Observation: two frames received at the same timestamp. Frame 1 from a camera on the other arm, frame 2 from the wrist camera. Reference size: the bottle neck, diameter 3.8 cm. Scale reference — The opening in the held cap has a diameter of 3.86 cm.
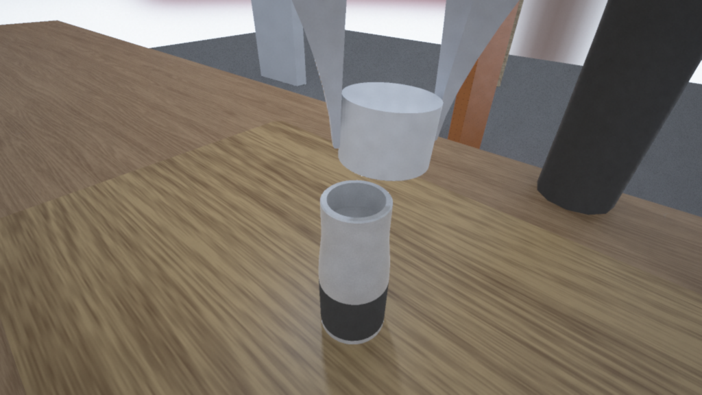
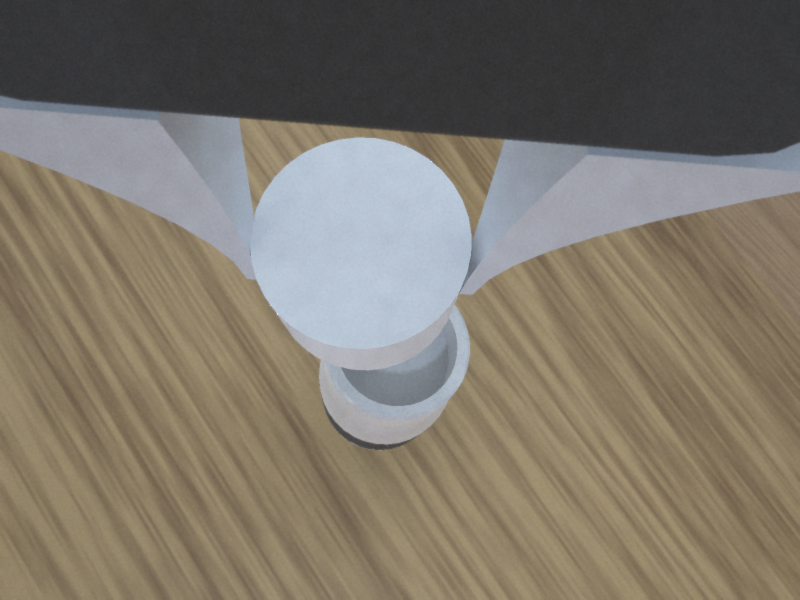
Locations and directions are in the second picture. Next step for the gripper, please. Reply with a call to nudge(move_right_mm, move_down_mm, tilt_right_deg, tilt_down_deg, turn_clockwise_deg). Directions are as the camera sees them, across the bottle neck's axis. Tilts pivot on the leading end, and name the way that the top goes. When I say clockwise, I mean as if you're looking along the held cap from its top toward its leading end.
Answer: nudge(9.2, 9.7, 3, -1, 0)
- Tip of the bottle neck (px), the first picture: (356, 198)
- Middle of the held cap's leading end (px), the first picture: (383, 158)
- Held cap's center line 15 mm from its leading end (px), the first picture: (387, 126)
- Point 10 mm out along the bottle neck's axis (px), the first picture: (357, 182)
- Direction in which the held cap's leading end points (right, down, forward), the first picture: [-0.07, 0.83, 0.55]
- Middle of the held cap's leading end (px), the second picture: (365, 278)
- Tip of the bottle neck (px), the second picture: (397, 345)
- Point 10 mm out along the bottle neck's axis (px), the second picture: (400, 337)
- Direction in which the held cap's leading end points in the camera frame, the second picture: [-0.01, 0.23, 0.97]
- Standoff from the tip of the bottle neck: 28.0 mm
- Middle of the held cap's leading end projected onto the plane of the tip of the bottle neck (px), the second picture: (362, 308)
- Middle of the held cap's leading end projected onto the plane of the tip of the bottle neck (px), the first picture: (379, 207)
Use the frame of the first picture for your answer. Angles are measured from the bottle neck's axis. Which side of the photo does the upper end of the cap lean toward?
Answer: The right.
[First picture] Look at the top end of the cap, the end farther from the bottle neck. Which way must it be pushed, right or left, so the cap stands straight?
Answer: Left
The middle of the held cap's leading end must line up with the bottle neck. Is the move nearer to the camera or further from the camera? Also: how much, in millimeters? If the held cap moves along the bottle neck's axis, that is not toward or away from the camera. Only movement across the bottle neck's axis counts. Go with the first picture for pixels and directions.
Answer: 6.2 mm further
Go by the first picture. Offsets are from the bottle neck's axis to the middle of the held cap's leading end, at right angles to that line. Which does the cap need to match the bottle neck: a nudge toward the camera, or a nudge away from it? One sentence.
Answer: It needs a nudge away from the camera.
